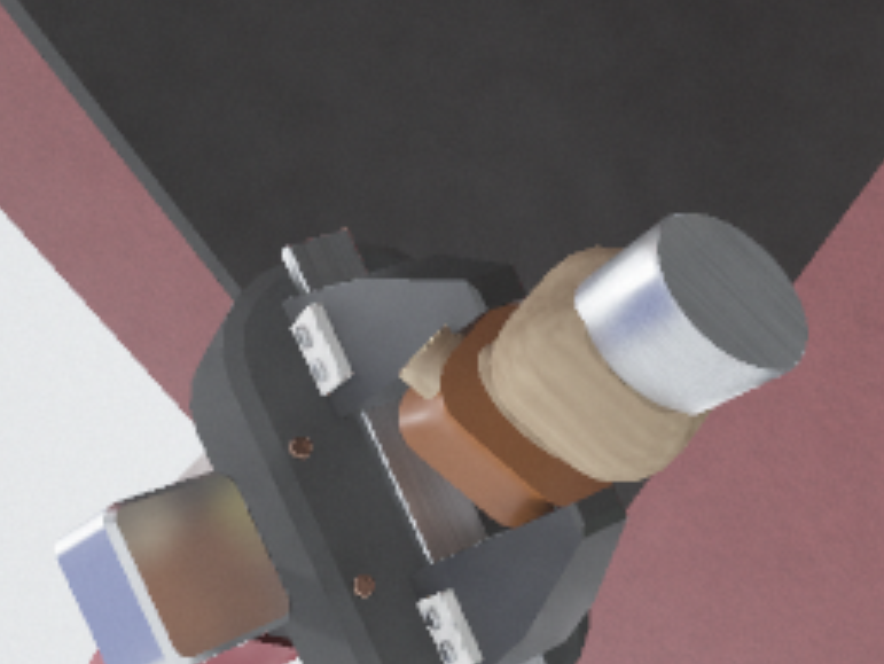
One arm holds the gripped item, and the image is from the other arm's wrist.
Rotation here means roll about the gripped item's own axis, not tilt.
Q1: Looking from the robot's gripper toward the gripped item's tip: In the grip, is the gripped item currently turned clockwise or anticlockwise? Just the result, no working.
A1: clockwise
